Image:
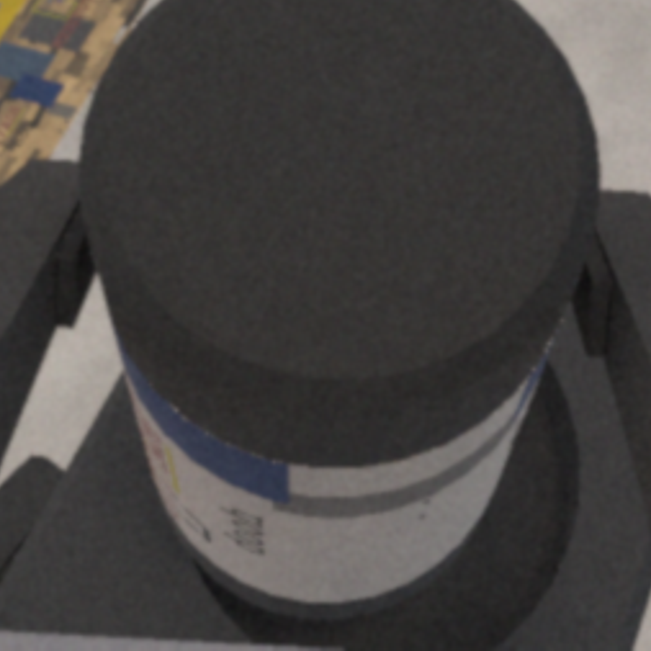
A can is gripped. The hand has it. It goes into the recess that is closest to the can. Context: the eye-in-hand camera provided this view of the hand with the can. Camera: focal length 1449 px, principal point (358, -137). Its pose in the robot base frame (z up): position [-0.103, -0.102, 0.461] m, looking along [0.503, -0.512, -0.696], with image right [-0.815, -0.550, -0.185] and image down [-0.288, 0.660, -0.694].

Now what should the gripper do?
Move the can 6.5 mm to the right. Then guide it straight in.
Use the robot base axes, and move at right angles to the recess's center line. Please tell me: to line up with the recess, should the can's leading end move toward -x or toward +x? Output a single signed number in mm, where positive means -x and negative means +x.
5.5
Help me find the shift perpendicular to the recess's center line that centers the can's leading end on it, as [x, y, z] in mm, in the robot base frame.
[-5.5, -3.3, -1.2]
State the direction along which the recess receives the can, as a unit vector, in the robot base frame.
[0.22, 0.00, -0.98]
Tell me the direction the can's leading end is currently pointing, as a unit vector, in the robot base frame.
[0.25, 0.02, -0.97]
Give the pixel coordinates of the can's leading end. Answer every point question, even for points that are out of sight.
(325, 432)
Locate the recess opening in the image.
(377, 455)
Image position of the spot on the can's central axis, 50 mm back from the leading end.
(333, 278)
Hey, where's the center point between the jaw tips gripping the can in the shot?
(338, 203)
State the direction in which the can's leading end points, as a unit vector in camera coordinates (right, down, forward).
[-0.03, 0.61, 0.79]
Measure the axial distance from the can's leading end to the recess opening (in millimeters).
9.0 mm
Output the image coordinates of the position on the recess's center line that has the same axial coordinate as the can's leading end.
(377, 434)
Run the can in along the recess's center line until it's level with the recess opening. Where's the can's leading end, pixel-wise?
(326, 453)
